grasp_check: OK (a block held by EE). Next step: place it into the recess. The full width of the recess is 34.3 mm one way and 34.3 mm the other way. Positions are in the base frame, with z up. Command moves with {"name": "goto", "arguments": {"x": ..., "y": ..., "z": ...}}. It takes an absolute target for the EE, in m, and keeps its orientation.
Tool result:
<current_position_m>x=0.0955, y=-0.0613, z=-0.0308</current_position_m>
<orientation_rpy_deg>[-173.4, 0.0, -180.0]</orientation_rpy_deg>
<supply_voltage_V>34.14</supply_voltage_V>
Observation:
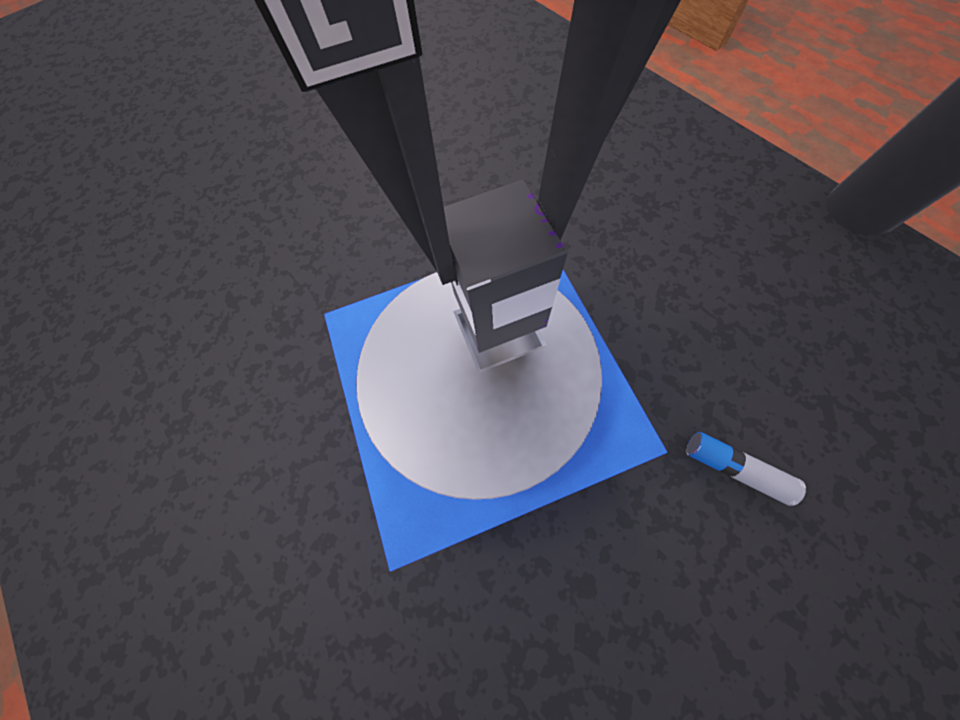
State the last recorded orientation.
[-173.4, 0.0, -180.0]
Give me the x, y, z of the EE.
x=0.0955, y=-0.0613, z=-0.0308
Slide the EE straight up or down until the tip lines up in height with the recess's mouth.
{"name": "goto", "arguments": {"x": 0.0955, "y": -0.0613, "z": -0.0508}}
